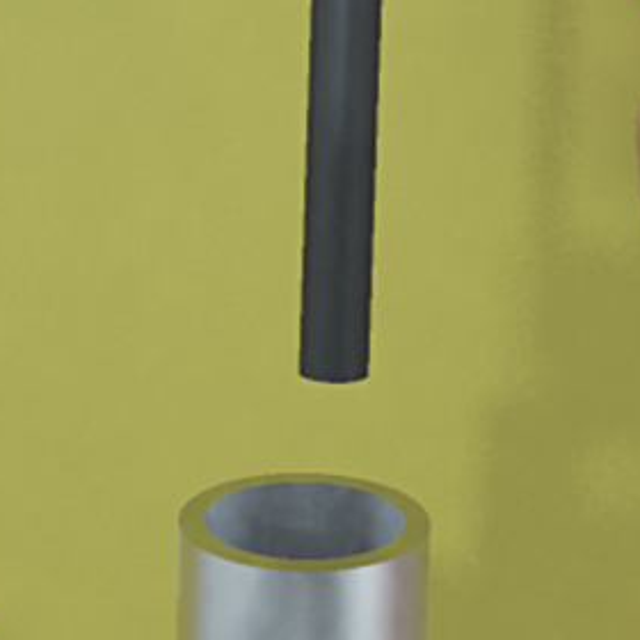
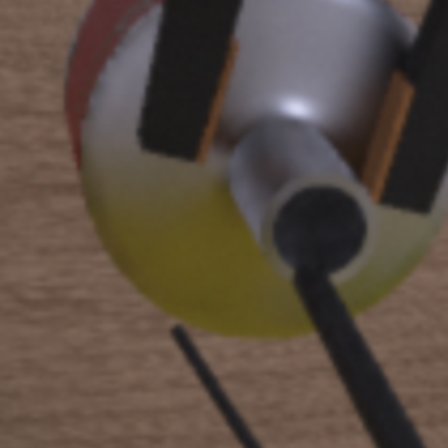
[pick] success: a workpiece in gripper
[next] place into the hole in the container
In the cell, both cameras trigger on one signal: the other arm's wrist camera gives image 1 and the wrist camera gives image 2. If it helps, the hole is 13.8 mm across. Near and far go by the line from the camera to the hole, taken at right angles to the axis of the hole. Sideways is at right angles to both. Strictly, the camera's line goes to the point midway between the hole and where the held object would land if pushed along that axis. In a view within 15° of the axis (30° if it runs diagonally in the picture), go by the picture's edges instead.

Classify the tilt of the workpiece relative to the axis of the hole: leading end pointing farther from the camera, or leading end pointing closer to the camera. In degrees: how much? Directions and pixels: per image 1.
0.8° closer
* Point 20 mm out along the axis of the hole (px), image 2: [348, 276]
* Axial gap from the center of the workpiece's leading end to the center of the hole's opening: 9 mm
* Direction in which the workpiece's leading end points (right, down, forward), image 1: [-0.03, 1.00, 0.04]
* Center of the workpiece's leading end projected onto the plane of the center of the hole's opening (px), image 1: [330, 492]
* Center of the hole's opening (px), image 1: [304, 518]
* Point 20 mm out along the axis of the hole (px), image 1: [312, 232]
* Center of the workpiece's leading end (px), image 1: [333, 373]
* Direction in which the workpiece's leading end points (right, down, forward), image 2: [-0.30, -0.18, 0.94]
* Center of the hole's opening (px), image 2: [320, 231]
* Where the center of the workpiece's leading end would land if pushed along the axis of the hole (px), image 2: [299, 260]
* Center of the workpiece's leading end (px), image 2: [310, 280]
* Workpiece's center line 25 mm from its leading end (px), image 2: [345, 346]
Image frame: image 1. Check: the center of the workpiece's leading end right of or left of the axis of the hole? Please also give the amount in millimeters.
2 mm right
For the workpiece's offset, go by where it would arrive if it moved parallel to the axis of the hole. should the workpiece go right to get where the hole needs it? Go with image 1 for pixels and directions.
no
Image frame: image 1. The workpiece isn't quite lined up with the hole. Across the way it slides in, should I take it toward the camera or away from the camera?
toward
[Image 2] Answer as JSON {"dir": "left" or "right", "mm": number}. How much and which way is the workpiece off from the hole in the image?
{"dir": "left", "mm": 5}
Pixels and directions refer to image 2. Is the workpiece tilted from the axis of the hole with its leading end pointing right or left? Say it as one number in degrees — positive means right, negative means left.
0.8
